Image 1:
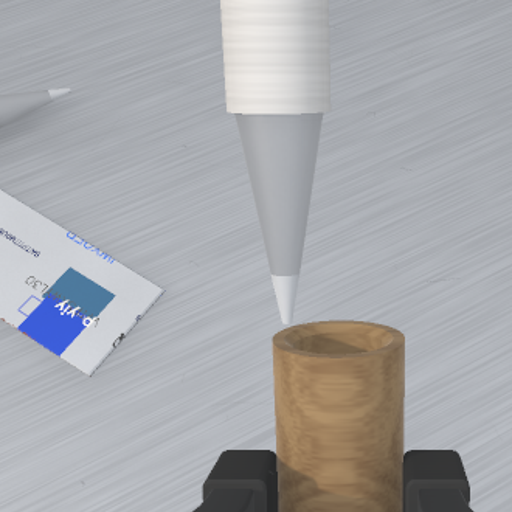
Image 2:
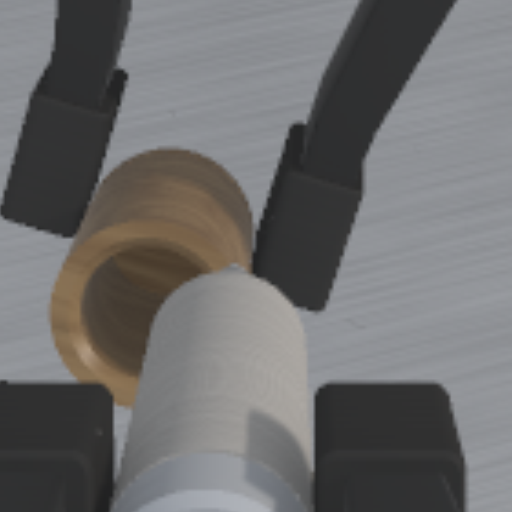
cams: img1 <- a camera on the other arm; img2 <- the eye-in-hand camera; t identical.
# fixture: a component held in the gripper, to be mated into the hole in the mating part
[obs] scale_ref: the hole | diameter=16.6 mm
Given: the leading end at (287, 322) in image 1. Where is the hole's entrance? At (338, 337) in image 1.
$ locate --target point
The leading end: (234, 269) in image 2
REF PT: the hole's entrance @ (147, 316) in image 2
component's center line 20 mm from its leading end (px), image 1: (282, 200)
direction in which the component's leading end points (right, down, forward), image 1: [0.00, 0.94, 0.33]
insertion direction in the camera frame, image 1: [0.00, 0.95, 0.32]
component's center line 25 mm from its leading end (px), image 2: (229, 326)
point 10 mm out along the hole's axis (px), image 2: (141, 339)
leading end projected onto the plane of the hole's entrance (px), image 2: (235, 258)
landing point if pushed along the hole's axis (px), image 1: (288, 354)
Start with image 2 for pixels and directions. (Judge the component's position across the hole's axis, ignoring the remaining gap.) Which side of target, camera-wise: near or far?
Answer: Near.
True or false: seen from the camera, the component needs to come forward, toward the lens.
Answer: False
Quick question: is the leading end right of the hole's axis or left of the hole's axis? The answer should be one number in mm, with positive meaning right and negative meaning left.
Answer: 9.0
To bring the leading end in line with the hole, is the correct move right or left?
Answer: left
